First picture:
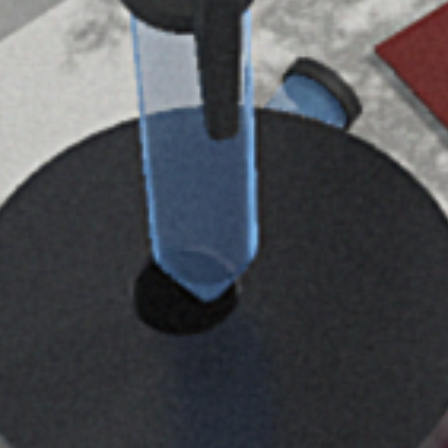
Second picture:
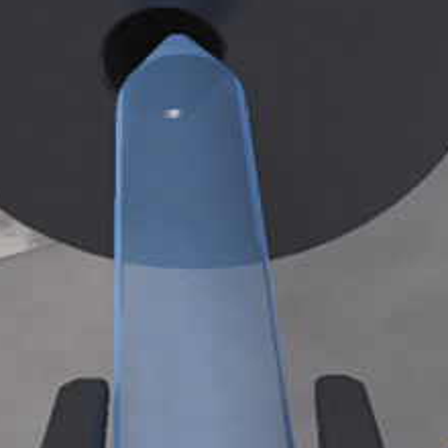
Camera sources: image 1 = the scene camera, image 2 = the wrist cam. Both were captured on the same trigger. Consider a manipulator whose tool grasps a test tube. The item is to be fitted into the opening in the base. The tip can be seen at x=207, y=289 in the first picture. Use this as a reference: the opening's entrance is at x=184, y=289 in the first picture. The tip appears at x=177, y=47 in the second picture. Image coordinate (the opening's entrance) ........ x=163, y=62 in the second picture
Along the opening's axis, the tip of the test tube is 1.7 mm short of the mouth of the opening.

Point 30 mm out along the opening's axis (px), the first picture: x=175, y=200
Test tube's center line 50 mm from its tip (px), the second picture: x=190, y=245
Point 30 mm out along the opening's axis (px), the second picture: x=157, y=171
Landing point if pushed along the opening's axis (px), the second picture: x=177, y=41
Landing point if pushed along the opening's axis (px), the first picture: x=208, y=293

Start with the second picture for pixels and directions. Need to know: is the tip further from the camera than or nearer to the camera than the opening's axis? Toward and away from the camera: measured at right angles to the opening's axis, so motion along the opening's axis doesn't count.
Nearer

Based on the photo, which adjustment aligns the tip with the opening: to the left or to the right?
Left

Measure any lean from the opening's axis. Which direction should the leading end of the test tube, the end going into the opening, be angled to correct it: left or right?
right
